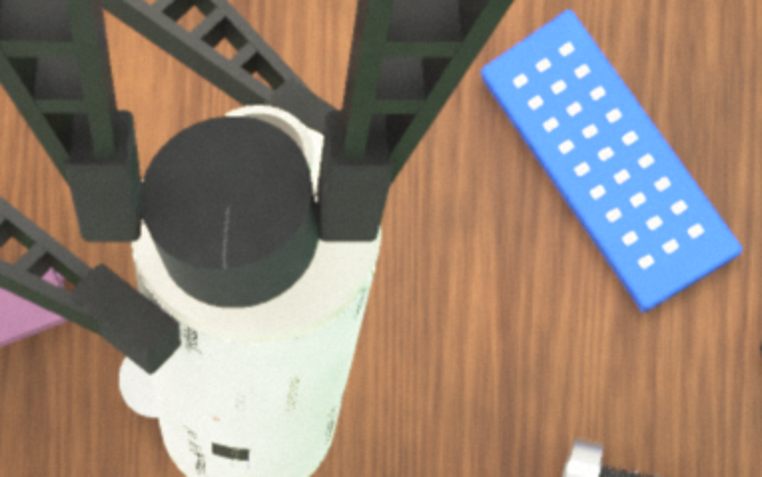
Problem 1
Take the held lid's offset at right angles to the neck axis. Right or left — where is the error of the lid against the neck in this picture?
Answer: Left
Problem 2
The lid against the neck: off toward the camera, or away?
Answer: toward the camera
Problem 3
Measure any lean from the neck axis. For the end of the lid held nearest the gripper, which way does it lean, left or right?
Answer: left
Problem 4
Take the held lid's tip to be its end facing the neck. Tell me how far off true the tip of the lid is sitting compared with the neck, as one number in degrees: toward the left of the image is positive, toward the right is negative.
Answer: -9°
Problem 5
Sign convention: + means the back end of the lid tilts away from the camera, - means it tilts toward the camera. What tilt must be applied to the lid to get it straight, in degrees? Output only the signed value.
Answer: +3
